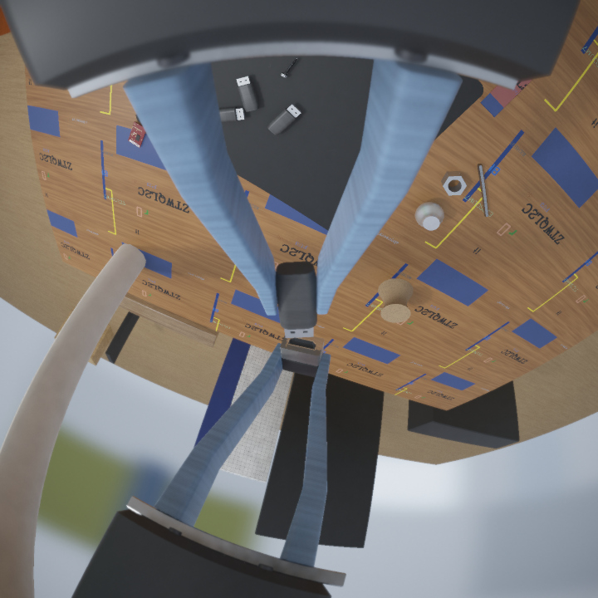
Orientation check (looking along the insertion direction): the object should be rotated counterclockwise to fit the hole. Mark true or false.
False

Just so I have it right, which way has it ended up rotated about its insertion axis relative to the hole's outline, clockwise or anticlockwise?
Anticlockwise

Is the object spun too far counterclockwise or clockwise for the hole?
Counterclockwise

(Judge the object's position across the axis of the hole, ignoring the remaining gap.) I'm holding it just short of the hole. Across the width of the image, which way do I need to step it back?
To the right.

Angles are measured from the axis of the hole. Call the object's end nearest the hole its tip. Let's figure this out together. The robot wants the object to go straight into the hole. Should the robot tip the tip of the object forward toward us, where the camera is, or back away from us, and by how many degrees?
Back away from us, 4 degrees.

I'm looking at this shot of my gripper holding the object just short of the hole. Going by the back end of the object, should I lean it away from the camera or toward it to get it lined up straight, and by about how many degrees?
Toward the camera, 4°

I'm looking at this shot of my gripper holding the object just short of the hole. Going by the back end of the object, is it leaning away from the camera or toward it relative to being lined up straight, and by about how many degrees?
Away from the camera, 4°

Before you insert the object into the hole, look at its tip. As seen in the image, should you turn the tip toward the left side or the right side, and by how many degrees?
The left side, 2 degrees
